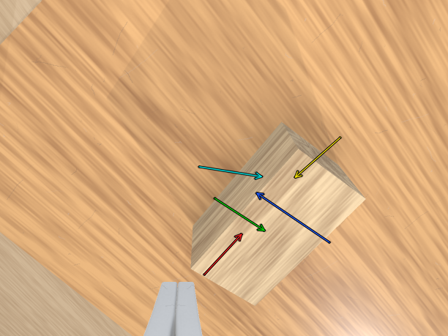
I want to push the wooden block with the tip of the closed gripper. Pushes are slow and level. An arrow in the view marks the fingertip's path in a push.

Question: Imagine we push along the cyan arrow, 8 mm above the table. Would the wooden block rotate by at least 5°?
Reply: Yes
